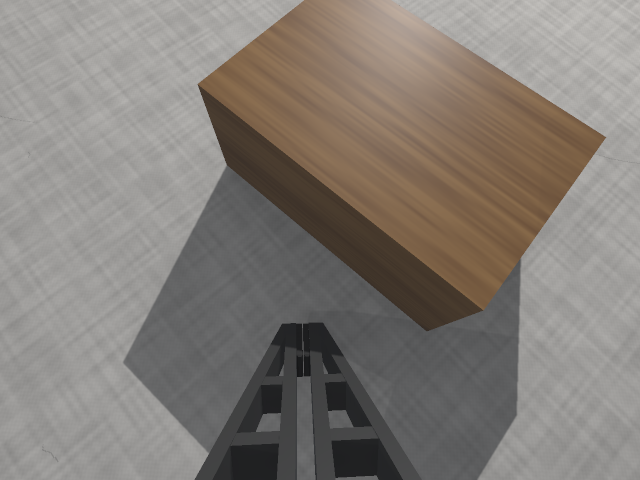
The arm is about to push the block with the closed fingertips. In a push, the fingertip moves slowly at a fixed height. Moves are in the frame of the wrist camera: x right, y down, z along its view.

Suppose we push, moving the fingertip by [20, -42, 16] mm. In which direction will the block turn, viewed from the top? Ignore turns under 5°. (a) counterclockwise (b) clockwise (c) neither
c

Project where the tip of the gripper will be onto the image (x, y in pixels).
[364, 194]

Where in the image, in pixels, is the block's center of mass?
[385, 153]

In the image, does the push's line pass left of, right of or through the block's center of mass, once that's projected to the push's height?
Through it

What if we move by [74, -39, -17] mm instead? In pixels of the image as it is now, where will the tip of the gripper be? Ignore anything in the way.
[599, 192]
